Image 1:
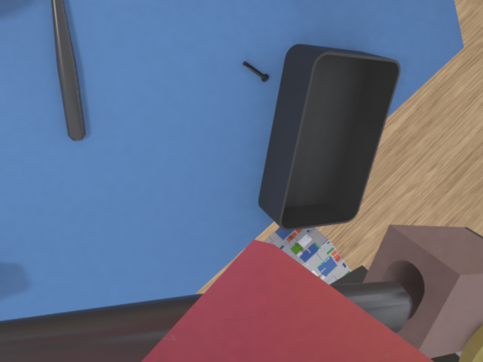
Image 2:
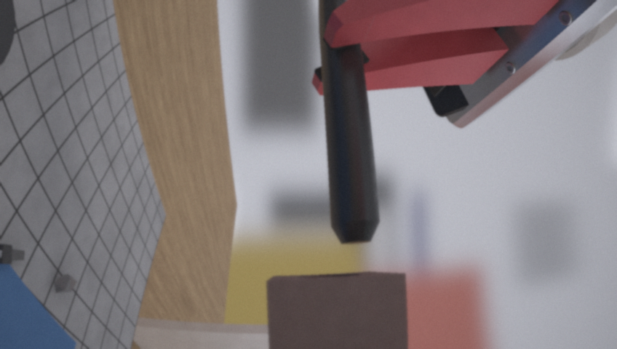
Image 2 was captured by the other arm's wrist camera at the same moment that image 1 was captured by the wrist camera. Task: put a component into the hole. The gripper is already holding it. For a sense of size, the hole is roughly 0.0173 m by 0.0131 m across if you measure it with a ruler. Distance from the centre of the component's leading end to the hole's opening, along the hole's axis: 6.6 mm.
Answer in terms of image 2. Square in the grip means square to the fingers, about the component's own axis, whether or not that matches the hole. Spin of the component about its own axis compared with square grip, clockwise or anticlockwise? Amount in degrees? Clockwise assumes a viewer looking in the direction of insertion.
6° anticlockwise
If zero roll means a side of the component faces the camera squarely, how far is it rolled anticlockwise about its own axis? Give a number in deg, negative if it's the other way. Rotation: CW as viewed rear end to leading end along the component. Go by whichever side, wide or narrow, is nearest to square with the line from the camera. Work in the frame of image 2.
21
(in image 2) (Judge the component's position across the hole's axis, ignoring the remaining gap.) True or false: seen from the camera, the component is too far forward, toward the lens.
False
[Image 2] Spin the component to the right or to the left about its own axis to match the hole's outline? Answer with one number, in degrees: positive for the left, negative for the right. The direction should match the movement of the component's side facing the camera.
10
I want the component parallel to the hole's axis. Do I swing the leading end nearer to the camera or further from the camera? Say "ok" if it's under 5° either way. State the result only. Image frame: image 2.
ok
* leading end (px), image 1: (401, 306)
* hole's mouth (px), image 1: (400, 290)
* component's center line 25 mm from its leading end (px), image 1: (327, 314)
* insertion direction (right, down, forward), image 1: [0.86, 0.08, 0.50]
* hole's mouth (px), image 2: (328, 275)
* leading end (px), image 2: (355, 243)
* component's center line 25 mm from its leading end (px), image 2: (348, 132)
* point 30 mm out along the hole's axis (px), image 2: (321, 138)
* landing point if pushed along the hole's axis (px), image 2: (357, 274)
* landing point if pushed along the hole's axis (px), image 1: (418, 304)
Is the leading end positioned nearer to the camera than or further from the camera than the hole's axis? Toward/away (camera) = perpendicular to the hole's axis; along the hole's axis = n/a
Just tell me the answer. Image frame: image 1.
nearer
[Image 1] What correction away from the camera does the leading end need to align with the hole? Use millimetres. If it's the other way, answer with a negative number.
4.8
